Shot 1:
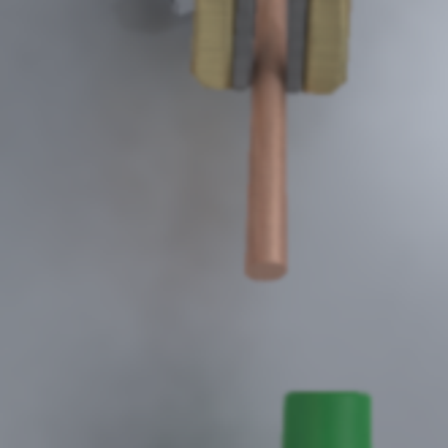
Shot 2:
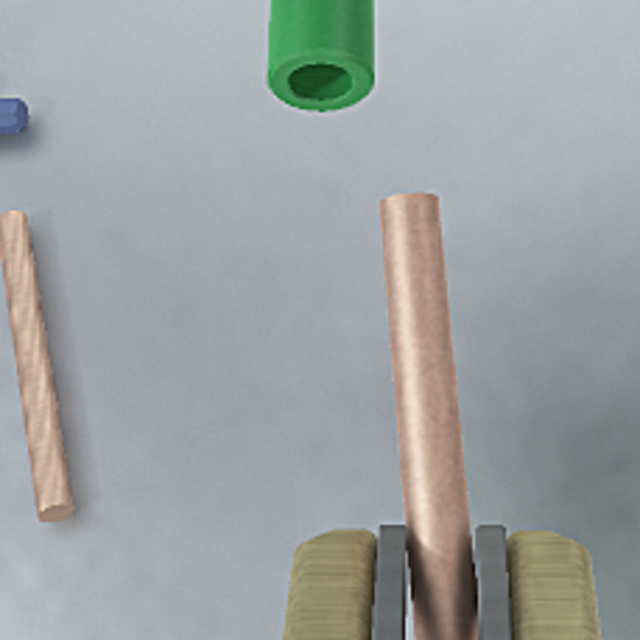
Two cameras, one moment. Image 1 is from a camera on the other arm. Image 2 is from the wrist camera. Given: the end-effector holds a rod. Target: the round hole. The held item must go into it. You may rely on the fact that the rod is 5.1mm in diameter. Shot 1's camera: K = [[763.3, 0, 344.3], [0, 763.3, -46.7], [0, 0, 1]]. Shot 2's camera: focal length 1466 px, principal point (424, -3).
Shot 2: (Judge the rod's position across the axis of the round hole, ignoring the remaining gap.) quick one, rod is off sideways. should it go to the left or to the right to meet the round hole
to the left
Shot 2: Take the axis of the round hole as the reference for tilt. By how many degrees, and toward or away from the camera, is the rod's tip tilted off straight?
16 degrees, toward the camera.
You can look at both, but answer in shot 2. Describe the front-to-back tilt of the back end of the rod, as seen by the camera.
Leaning away from the camera
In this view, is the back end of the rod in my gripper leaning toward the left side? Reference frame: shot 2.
No
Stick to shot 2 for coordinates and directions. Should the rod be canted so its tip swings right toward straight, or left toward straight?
Right
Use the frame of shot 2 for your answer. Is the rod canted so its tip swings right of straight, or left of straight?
Left
